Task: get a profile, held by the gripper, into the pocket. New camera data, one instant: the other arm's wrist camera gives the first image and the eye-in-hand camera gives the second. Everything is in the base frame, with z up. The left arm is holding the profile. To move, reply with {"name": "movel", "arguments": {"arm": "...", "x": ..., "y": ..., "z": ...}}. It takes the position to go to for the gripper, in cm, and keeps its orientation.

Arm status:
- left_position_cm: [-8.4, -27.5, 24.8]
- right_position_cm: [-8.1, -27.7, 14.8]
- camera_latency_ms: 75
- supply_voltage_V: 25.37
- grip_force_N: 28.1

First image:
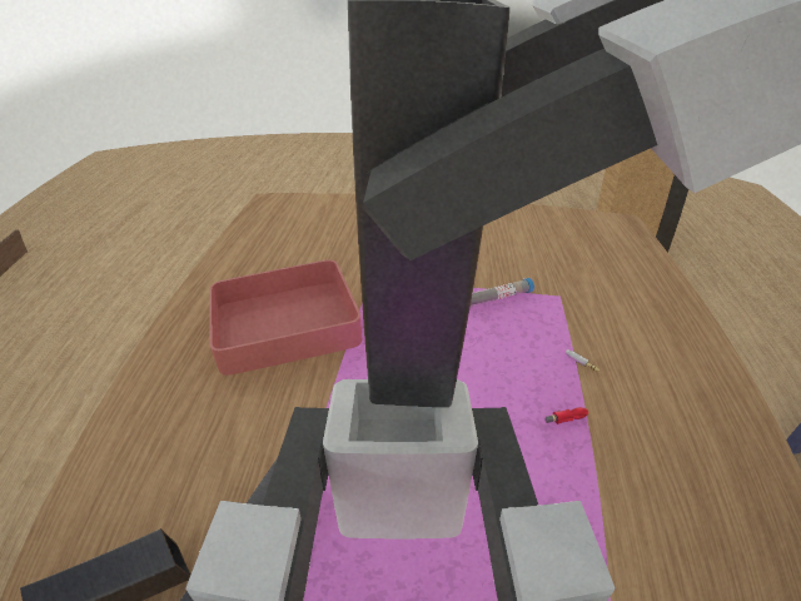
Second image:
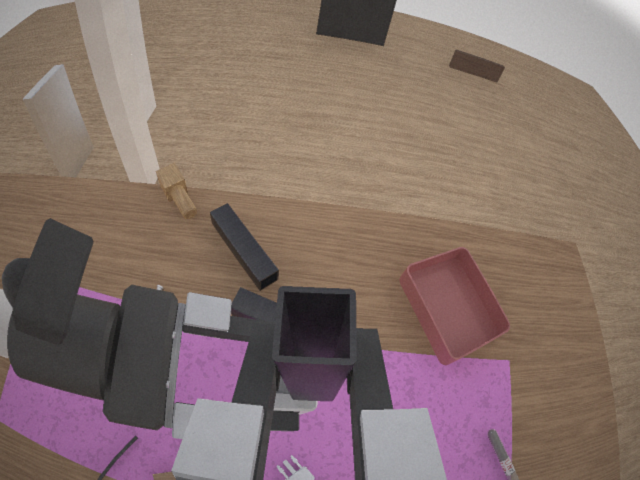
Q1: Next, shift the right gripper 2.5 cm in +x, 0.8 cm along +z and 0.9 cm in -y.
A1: {"name": "movel", "arguments": {"arm": "right", "x": -5.6, "y": -28.6, "z": 15.6}}

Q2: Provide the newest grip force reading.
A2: 28.1 N
